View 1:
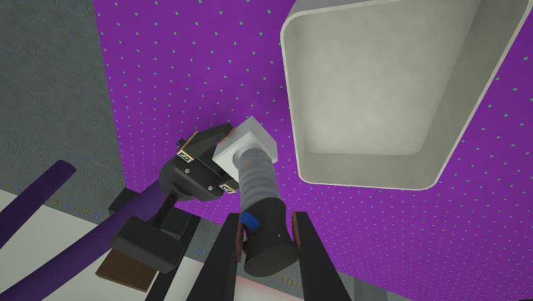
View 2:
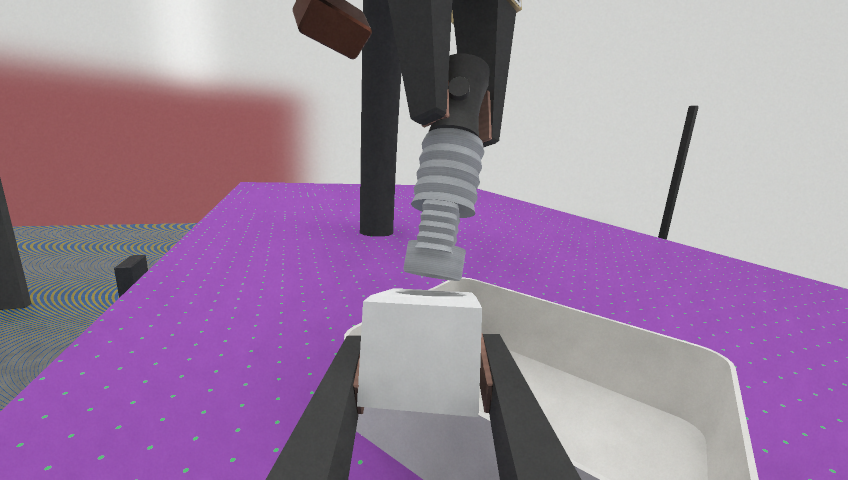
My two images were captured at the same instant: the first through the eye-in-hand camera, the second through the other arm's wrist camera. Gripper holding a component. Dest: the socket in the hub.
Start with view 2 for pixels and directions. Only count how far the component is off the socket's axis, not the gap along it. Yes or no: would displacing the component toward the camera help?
Yes
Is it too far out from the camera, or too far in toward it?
Too far out from the camera, 7 mm.
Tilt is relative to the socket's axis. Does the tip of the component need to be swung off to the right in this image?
Yes.
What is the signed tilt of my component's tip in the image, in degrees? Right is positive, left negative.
-7°
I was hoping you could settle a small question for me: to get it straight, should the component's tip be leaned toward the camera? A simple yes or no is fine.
No
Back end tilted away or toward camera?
away
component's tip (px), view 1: [253, 159]
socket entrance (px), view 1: [247, 160]
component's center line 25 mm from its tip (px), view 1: [257, 179]
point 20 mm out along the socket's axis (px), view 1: [245, 175]
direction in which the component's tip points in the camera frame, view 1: [-0.15, -0.54, 0.83]
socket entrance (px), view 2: [430, 293]
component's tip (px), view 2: [431, 276]
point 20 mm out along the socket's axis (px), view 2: [433, 239]
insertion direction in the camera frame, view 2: [-0.05, 1.00, -0.07]
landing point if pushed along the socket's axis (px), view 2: [431, 291]
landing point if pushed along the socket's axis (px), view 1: [254, 155]
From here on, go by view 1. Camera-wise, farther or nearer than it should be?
Nearer
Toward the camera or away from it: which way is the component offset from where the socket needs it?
Toward
